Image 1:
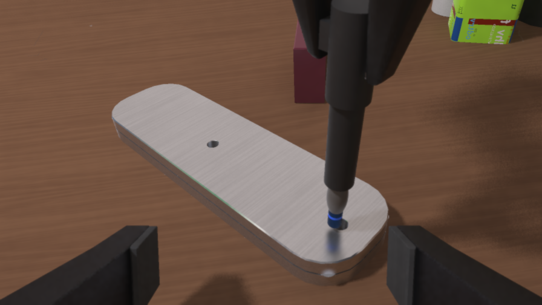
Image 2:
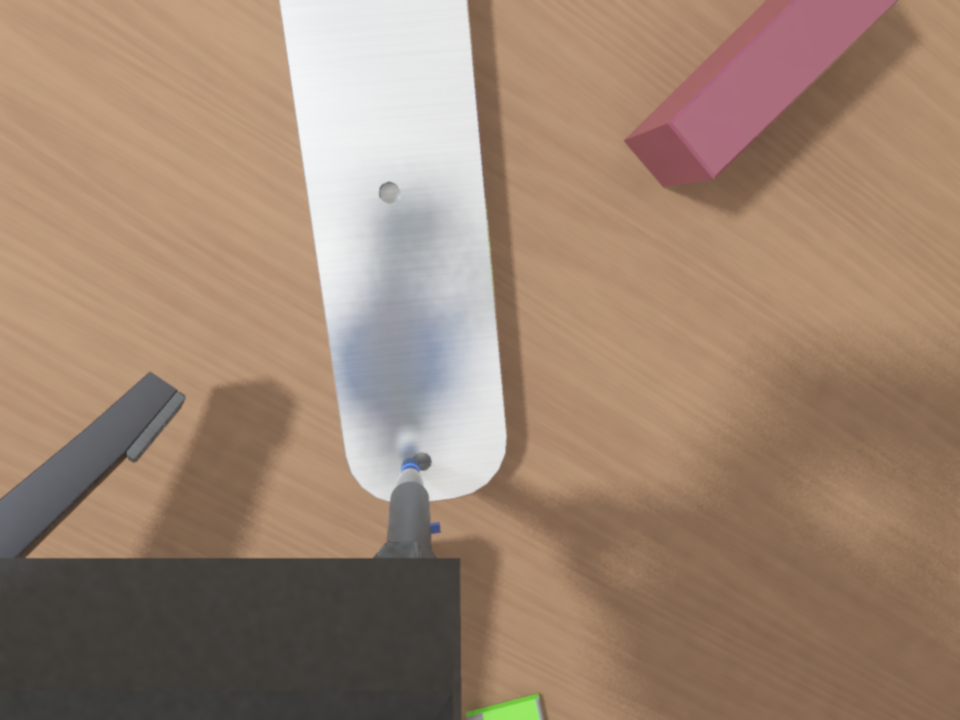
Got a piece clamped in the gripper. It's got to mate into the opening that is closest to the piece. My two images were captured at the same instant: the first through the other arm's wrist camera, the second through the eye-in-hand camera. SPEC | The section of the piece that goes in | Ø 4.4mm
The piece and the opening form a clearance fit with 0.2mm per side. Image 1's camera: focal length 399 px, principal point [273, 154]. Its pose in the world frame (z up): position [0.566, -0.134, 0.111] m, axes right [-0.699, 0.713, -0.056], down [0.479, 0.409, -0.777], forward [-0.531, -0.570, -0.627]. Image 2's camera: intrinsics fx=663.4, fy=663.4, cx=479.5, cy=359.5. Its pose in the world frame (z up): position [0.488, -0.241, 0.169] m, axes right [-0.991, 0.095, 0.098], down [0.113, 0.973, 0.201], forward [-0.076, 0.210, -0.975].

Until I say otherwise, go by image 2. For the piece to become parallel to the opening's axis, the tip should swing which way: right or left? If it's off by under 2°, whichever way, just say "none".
none
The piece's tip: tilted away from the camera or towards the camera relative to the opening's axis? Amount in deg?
towards, 3°
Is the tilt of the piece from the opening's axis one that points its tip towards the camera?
yes
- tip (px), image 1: [334, 223]
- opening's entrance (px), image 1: [340, 224]
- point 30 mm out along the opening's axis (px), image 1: [345, 151]
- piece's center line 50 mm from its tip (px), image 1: [349, 84]
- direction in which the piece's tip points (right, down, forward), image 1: [0.03, 0.75, 0.66]
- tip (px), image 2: [410, 465]
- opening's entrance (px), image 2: [422, 461]
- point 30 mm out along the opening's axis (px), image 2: [423, 513]
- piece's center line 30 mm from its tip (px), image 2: [409, 524]
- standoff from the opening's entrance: 2.6 mm
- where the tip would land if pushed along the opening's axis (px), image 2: [410, 461]
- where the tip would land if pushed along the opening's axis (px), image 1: [334, 228]
